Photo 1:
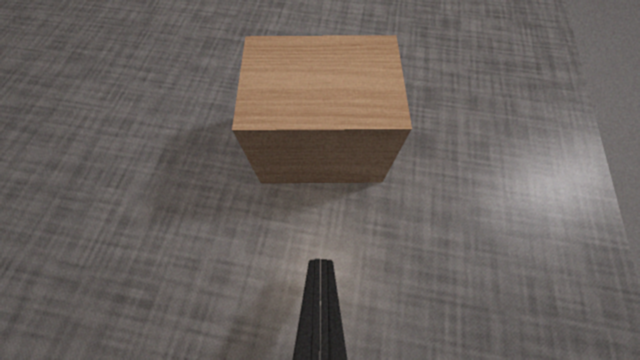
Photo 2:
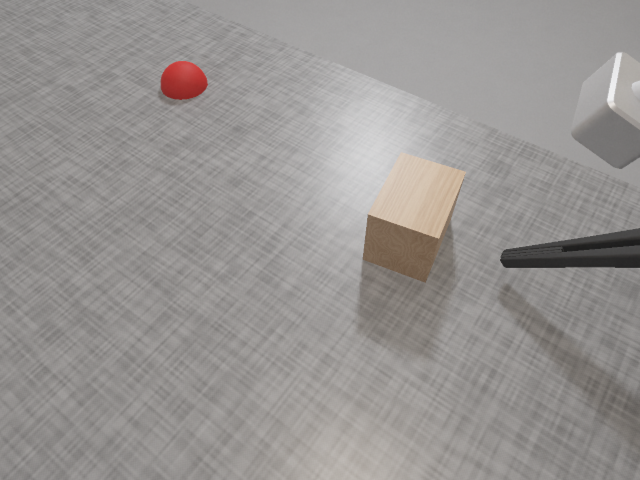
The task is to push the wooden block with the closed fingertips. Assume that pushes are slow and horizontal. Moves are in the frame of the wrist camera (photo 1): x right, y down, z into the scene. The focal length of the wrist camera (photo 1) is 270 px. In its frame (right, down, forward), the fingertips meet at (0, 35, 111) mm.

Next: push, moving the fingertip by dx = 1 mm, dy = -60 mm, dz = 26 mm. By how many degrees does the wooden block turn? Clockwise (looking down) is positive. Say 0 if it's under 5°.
0

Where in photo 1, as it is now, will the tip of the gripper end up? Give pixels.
(321, 130)
